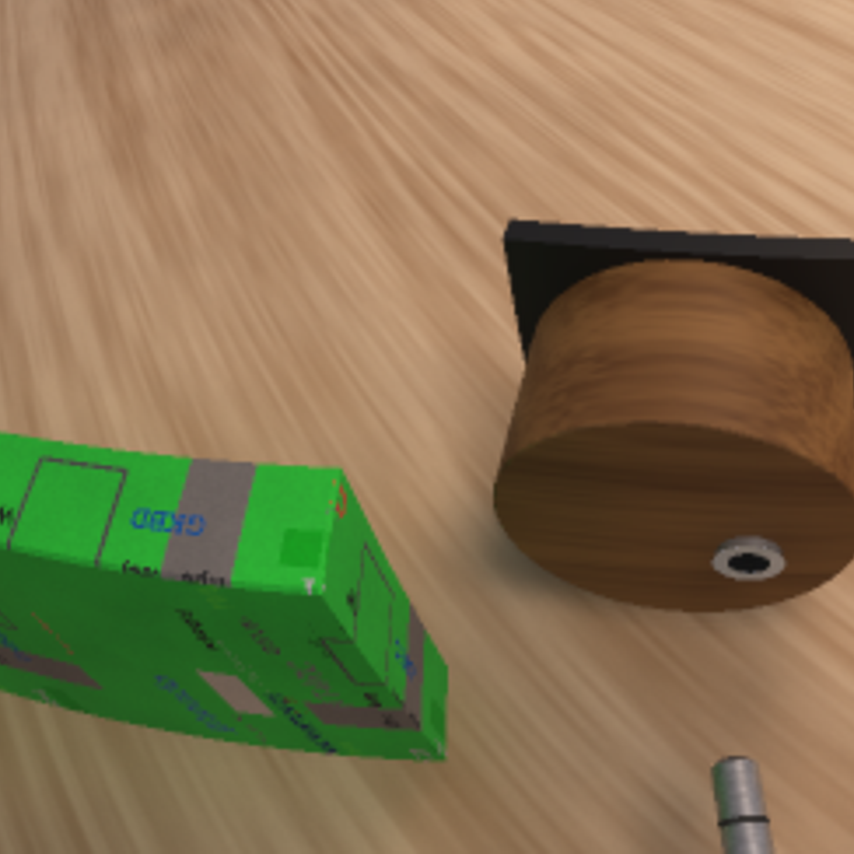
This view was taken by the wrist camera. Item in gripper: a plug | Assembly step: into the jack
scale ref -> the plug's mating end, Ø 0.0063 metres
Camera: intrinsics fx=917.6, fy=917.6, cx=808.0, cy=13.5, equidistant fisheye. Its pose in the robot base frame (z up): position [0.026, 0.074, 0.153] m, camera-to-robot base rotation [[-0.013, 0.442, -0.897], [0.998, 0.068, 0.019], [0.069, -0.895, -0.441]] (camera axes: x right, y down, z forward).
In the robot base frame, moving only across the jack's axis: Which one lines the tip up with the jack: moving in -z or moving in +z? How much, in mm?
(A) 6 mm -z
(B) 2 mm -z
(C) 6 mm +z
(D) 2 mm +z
B
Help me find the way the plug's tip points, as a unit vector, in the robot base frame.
[-0.98, -0.19, -0.01]
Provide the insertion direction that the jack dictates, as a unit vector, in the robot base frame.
[-1.00, -0.04, 0.00]
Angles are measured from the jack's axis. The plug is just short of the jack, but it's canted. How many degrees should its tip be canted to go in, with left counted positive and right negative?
-9°
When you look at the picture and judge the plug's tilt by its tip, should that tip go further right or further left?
The tip should go further right.
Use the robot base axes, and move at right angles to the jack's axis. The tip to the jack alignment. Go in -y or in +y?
+y
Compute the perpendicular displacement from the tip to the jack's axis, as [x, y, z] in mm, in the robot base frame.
[-0.1, 1.7, -1.7]
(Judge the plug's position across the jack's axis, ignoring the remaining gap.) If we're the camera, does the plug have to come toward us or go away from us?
away from us
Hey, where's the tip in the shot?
(733, 760)
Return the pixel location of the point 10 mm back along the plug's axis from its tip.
(744, 827)
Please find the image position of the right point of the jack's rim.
(770, 563)
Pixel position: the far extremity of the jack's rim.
(748, 573)
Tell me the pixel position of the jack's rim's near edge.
(749, 553)
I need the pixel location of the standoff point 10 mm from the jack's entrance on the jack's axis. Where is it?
(747, 619)
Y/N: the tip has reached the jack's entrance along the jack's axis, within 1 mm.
no
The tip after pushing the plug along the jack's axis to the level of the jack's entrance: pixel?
(738, 557)
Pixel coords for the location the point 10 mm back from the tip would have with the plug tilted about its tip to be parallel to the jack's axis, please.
(732, 828)
